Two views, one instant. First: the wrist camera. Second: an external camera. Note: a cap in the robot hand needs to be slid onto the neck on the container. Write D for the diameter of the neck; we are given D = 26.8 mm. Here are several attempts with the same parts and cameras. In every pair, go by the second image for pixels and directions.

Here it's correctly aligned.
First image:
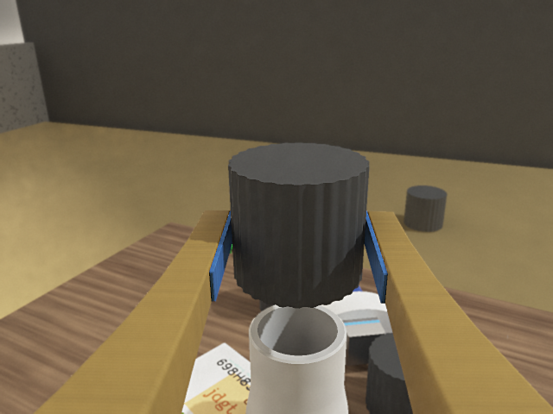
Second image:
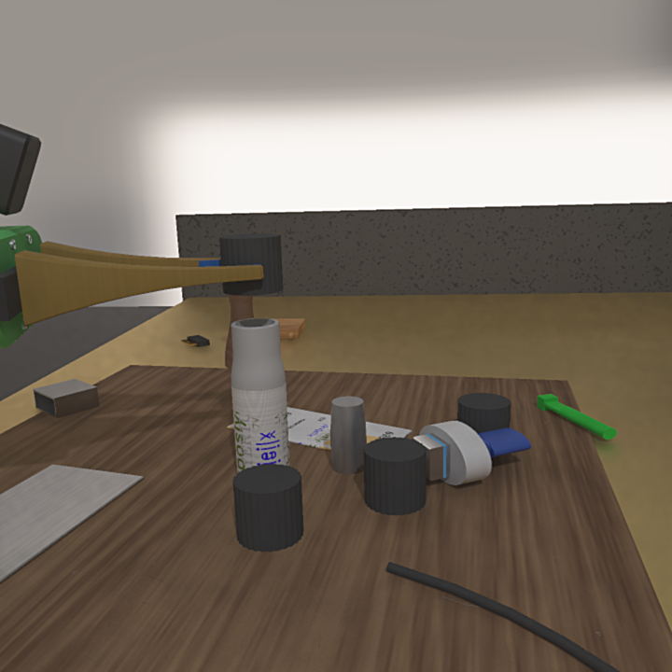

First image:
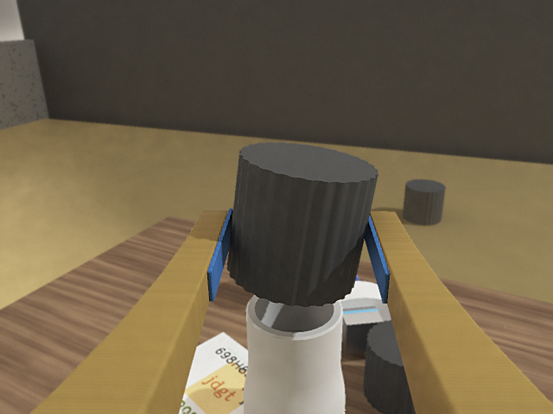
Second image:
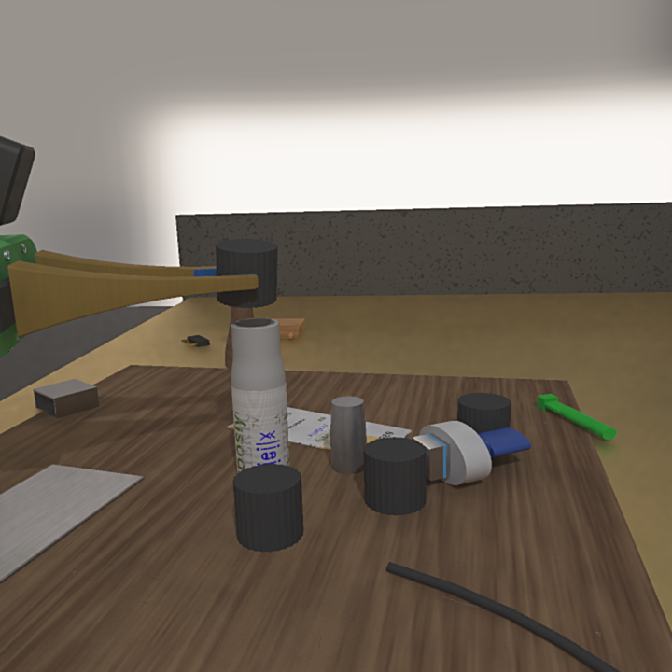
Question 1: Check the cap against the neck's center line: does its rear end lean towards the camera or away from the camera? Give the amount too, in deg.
Towards, 8°

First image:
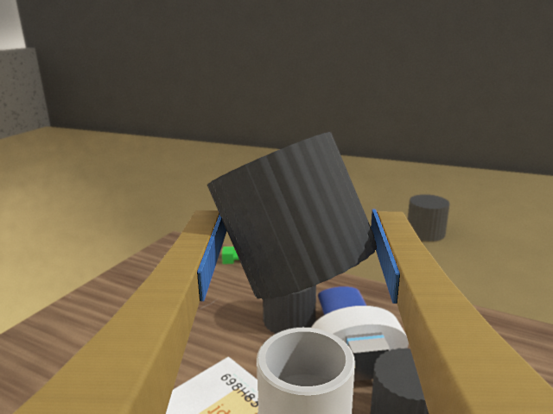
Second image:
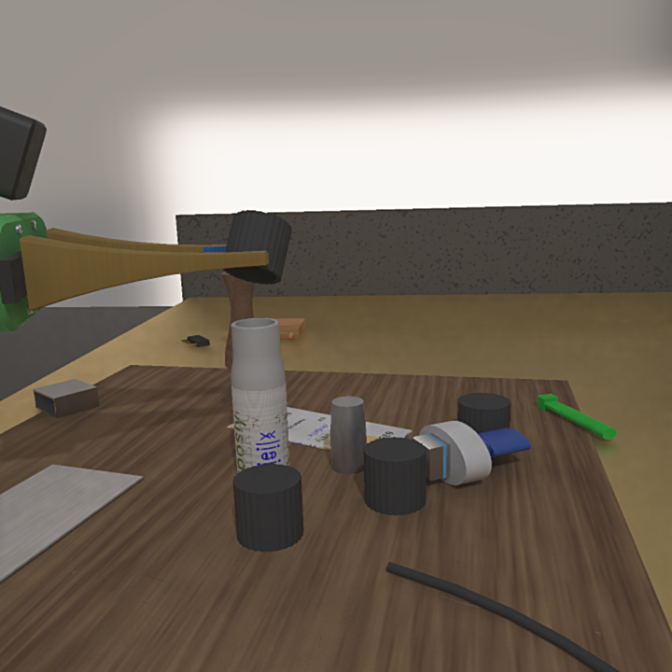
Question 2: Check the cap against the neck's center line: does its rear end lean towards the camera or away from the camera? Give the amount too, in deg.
Away, 26°
